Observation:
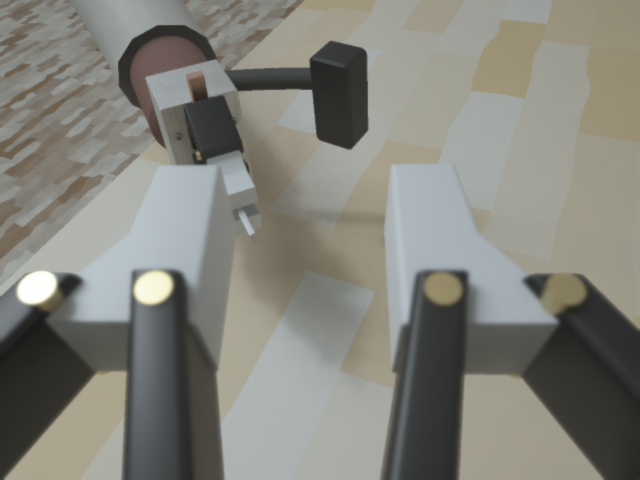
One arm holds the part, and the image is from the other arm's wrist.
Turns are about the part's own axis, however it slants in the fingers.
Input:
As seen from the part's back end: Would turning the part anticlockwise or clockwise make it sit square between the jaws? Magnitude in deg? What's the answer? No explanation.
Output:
12.2 deg anticlockwise
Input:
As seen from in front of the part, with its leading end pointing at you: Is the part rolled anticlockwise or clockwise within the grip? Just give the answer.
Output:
Anticlockwise
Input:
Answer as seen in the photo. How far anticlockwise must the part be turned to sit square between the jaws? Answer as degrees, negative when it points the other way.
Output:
-12.2
